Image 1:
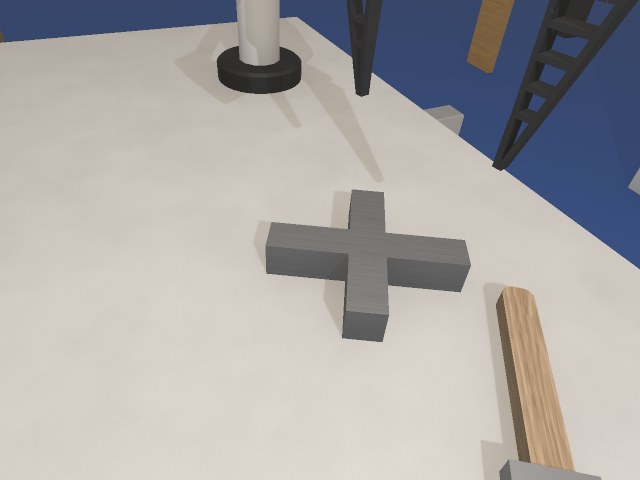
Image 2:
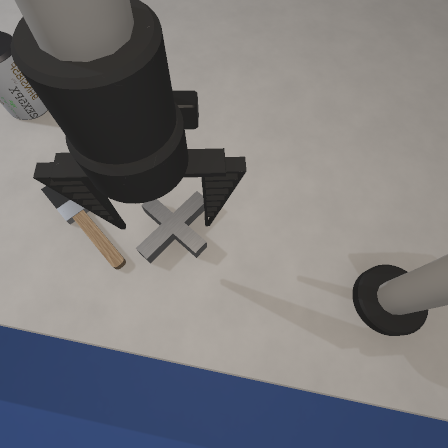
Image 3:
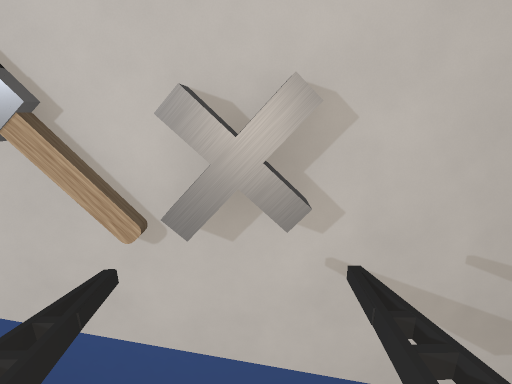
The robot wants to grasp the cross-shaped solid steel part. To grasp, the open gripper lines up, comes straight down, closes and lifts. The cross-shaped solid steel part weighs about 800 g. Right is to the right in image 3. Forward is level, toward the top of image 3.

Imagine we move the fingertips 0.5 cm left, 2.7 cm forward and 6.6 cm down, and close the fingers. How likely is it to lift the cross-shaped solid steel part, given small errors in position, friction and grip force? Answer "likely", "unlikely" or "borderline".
borderline

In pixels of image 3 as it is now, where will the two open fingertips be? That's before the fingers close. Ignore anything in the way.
(157, 172) and (307, 170)

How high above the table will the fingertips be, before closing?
2.3 cm
